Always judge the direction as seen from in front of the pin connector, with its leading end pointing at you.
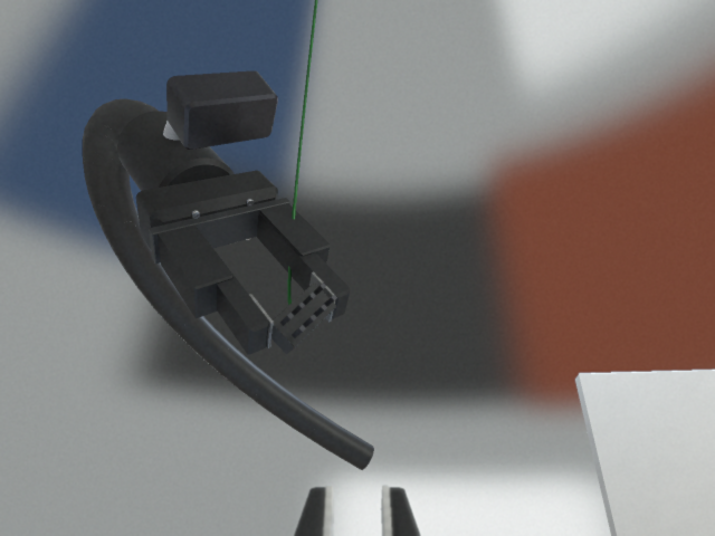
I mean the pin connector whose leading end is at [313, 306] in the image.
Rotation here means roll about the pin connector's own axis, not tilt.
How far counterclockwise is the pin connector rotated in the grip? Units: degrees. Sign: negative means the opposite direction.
+19
